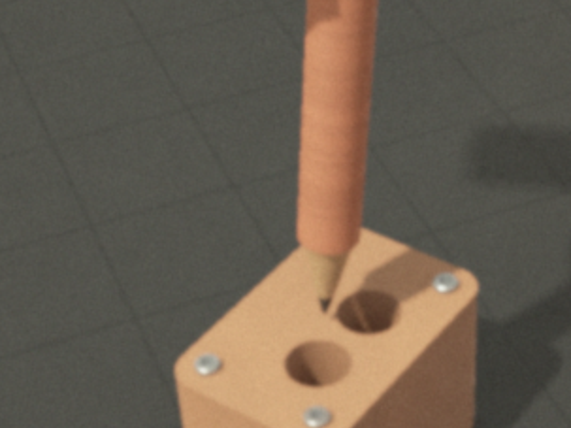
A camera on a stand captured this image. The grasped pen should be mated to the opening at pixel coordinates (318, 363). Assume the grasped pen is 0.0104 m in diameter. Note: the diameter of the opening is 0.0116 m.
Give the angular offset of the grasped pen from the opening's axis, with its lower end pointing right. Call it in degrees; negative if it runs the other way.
-5

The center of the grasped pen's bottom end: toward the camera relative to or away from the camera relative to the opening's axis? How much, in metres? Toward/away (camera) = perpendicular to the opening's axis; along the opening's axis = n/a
away, 0.0101 m

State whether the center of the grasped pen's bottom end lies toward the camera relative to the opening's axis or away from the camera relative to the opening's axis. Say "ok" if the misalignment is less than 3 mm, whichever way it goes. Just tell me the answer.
away

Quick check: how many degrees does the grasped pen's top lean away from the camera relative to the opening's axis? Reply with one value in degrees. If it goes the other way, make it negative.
2

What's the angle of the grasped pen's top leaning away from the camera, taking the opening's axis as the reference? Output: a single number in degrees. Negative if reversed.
2
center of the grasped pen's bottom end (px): [324, 311]
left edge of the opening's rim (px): [283, 365]
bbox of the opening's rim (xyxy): [283, 340, 352, 387]
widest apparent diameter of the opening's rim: 69 px
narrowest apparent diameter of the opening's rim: 47 px
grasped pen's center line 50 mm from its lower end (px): [339, 59]
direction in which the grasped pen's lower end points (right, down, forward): [-0.03, 0.74, 0.67]
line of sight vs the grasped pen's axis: 50°
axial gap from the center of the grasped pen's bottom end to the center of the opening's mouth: 0.0025 m
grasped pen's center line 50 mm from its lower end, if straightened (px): [310, 65]
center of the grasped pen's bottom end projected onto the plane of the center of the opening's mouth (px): [325, 322]
